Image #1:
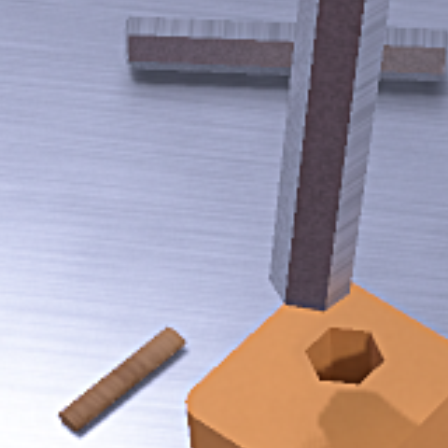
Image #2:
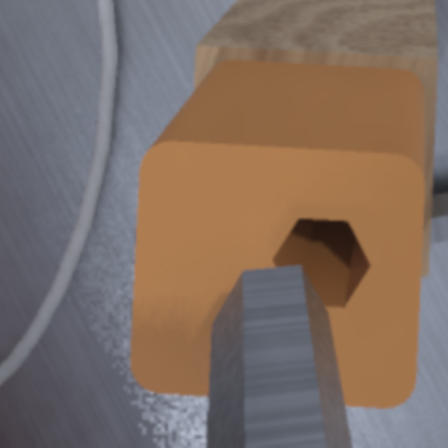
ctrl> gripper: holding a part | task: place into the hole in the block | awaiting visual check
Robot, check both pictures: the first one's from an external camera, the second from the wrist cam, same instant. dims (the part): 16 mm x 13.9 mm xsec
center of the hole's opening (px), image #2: [321, 262]
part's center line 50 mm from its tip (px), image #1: [335, 75]
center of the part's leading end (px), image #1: [308, 290]
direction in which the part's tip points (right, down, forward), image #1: [-0.18, 0.69, 0.70]
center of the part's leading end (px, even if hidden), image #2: [270, 313]
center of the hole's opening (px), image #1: [344, 355]

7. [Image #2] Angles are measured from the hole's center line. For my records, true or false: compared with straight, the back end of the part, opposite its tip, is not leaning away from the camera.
True
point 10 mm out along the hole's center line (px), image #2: [313, 300]
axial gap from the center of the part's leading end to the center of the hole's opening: 20.8 mm
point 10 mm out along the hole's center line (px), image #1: [343, 323]

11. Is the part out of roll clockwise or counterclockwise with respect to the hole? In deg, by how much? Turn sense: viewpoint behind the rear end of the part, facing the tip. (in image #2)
counterclockwise, 1 degree

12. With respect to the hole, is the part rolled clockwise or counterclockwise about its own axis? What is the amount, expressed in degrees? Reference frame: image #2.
counterclockwise, 1 degree
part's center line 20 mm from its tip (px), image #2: [277, 420]
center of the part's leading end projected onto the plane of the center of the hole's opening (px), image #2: [294, 233]

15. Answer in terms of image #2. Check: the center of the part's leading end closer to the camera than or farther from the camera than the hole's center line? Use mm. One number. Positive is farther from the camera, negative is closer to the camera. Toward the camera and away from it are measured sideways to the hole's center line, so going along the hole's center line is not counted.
-3.5

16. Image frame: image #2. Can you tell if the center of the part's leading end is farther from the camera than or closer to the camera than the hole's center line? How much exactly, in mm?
closer, 3.5 mm
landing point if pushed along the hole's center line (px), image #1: [312, 359]

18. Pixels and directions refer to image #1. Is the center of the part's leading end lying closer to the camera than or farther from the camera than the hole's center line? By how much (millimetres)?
closer, 0.6 mm

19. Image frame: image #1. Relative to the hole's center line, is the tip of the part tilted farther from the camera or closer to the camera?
closer

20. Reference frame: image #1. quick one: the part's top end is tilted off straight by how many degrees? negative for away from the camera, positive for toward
-10°
